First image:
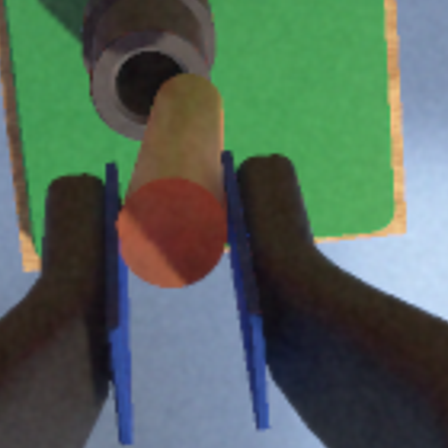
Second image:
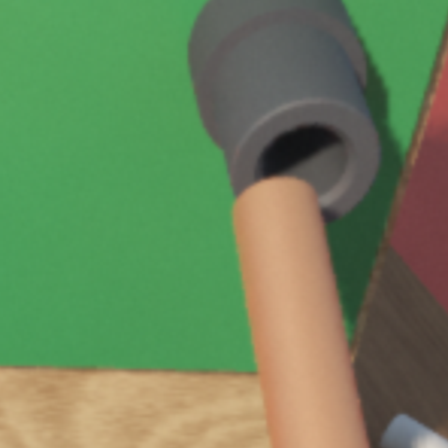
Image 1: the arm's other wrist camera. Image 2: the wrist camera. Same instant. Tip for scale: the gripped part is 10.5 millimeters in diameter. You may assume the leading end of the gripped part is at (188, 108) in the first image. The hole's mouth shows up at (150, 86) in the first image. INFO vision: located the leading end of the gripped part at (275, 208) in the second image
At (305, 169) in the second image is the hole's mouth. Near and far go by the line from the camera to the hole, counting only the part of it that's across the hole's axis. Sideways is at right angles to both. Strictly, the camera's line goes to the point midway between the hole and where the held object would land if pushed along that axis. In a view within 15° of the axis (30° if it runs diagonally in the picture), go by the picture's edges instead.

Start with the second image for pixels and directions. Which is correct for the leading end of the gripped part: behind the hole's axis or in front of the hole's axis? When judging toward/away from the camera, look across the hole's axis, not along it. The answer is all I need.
In front

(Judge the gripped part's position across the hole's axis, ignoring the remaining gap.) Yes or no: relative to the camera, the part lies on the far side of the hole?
No

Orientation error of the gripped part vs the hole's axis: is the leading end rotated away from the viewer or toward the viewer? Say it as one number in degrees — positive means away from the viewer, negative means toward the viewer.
-13

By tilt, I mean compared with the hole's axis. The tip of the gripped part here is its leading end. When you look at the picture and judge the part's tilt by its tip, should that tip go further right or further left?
The tip should go further left.
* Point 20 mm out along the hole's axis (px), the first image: (152, 135)
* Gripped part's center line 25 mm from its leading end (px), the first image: (184, 135)
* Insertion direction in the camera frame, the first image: [-0.06, -0.24, 0.97]
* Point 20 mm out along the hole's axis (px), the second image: (334, 263)
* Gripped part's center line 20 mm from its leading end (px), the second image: (299, 340)
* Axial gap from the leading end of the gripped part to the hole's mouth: 9.7 mm
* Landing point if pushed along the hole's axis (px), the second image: (263, 164)
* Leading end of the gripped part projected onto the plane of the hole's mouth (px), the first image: (186, 85)

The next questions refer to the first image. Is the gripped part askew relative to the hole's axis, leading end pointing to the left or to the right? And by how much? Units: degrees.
2 degrees right

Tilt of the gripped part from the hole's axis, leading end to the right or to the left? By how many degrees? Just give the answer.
2 degrees right
